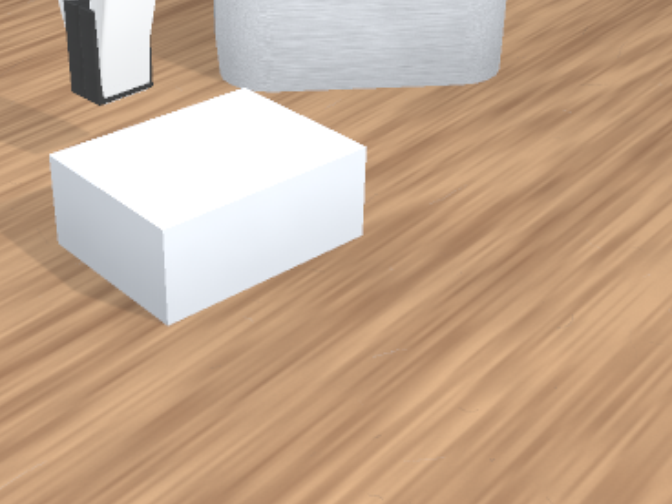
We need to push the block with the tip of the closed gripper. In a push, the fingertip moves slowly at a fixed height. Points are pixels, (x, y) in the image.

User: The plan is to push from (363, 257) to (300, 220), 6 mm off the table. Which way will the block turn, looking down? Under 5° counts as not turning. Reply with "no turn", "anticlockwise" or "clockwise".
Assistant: anticlockwise
